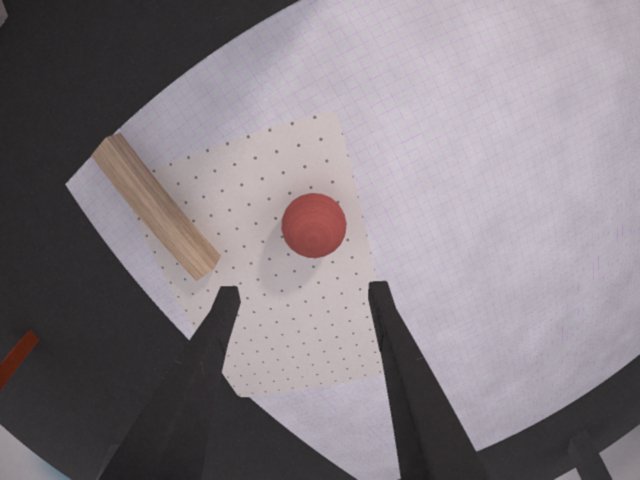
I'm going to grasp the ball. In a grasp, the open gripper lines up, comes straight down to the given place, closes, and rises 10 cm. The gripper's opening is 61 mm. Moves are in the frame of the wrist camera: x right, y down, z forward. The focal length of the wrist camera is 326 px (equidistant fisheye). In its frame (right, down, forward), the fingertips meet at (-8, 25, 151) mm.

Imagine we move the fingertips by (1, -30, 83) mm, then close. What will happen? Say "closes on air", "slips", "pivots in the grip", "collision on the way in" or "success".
slips
